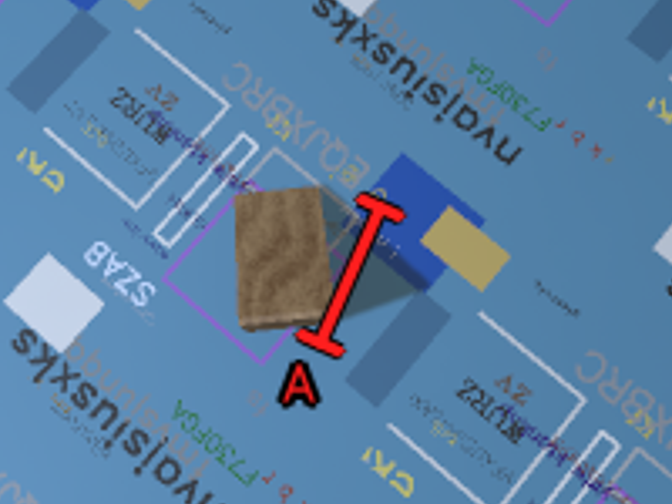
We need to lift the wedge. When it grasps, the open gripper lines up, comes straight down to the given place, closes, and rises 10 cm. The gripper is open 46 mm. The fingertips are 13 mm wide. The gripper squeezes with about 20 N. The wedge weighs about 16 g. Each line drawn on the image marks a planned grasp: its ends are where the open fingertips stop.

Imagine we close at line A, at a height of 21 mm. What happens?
It slips out as the fingers close.
